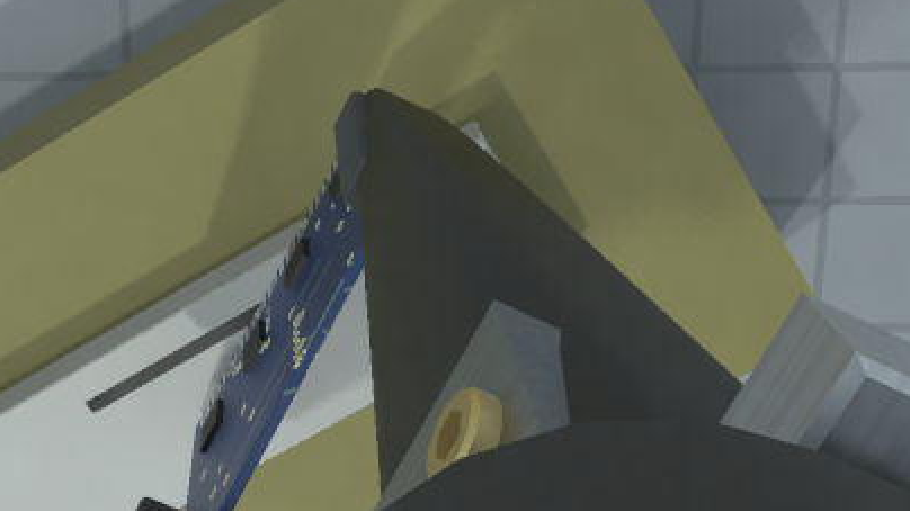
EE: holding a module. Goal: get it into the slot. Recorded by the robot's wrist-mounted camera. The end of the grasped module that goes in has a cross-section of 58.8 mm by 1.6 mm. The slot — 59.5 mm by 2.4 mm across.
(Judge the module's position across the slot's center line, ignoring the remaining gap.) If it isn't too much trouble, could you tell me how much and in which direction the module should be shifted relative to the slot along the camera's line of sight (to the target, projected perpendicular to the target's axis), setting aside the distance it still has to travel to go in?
8.6 mm away from the camera

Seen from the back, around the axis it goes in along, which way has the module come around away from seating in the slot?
Counterclockwise

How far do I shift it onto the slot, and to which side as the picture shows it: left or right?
4.5 mm to the left

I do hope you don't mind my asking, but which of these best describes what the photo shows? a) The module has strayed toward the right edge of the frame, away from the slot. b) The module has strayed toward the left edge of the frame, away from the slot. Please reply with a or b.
a
